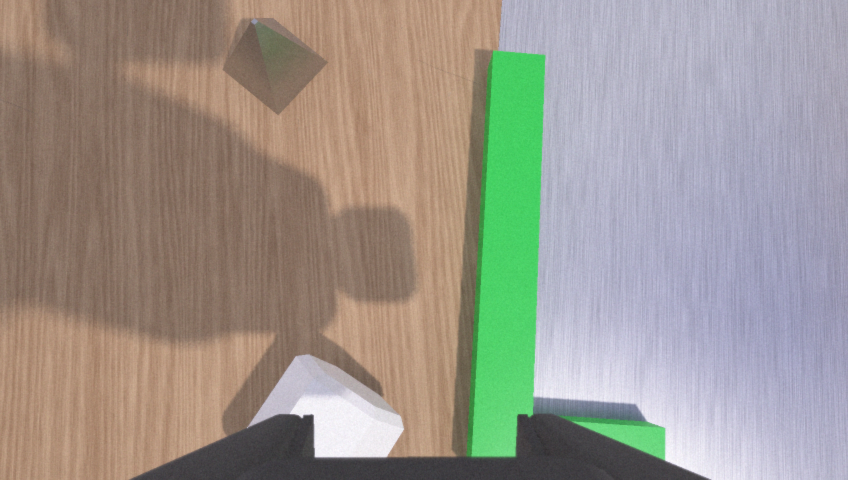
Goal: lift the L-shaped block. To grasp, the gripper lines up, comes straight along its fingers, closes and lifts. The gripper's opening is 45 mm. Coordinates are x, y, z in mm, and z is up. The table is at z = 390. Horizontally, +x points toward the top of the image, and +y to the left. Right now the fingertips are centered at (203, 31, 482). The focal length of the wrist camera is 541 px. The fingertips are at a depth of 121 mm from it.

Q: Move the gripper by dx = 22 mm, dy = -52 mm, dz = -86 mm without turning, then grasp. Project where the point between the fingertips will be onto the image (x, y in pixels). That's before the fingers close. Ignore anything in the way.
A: (543, 335)

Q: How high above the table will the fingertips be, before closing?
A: 7 mm

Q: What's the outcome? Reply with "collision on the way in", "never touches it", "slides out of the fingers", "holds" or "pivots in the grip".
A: collision on the way in
